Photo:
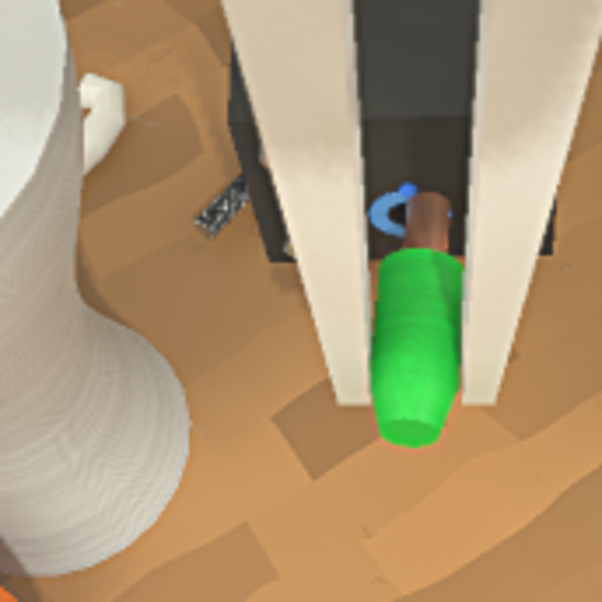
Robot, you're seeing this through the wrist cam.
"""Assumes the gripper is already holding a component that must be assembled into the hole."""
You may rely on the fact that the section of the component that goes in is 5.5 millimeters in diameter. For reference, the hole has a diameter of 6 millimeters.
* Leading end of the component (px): [429, 200]
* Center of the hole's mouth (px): [410, 214]
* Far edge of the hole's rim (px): [410, 226]
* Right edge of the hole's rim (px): [433, 214]
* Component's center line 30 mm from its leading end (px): [411, 410]
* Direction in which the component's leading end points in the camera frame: [0.07, -0.93, 0.36]
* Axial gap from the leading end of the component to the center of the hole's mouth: 0.3 mm
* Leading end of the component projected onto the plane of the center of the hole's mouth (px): [429, 198]
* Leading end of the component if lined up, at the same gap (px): [410, 216]
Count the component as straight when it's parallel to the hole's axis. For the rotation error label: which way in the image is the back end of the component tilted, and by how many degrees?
Left, 4°
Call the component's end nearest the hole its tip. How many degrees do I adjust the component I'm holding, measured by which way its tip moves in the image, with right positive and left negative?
-4°
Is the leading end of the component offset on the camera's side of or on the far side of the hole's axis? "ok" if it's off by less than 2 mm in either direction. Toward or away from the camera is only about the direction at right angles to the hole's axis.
Camera's side
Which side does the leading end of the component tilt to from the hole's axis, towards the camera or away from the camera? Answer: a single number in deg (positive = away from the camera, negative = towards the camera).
+3
